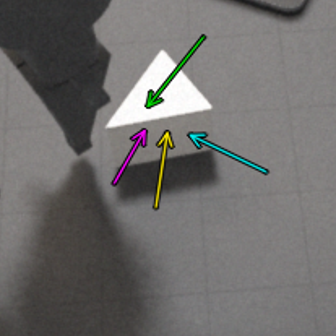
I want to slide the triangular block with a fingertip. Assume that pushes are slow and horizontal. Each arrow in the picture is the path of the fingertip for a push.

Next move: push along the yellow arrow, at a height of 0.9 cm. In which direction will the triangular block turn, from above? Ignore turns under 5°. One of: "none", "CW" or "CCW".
none
